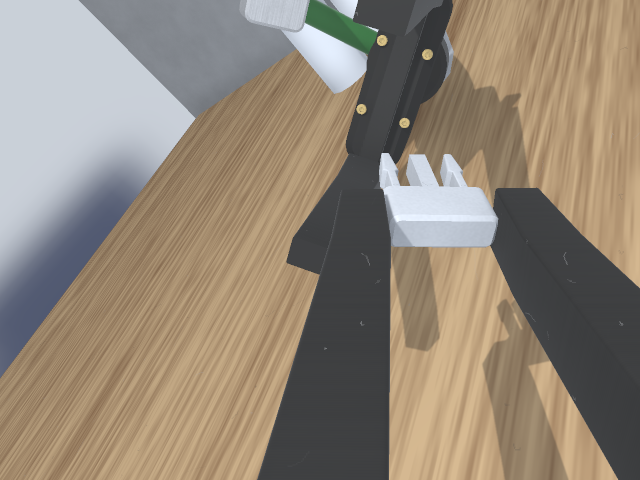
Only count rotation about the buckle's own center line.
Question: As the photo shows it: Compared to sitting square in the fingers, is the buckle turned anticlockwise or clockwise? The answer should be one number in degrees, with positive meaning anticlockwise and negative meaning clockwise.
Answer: -5
